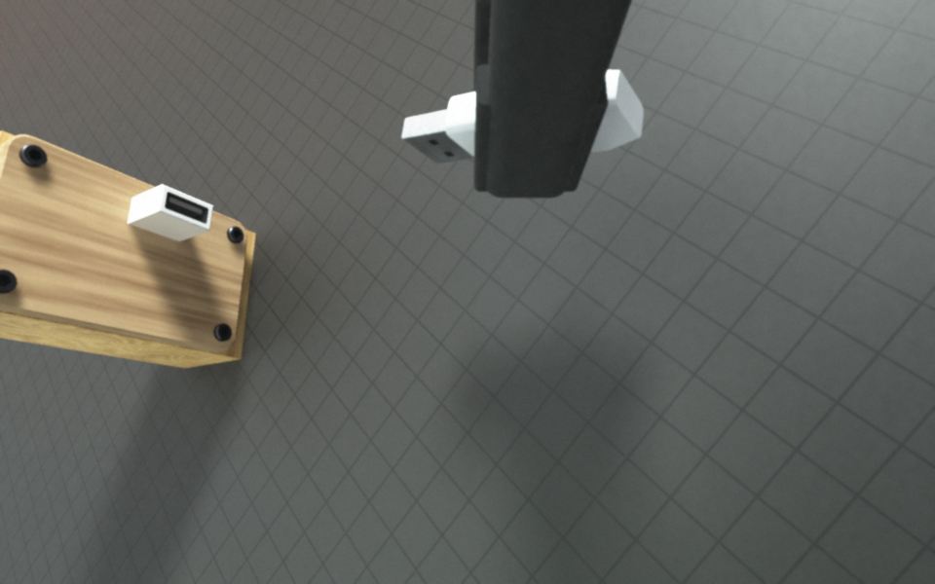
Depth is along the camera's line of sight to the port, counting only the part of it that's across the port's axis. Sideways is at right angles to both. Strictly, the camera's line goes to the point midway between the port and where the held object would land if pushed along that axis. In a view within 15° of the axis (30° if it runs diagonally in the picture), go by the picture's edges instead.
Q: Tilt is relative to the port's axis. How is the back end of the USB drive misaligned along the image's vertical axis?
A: Tilted down
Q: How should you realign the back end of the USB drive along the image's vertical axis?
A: Tilt it up
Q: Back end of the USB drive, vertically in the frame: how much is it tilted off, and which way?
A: 8°, down
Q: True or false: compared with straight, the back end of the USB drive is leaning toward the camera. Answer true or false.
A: true
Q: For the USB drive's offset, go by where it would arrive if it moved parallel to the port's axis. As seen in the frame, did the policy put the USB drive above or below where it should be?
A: Below
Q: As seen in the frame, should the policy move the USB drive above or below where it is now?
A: Above
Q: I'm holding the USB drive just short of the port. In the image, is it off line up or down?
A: down
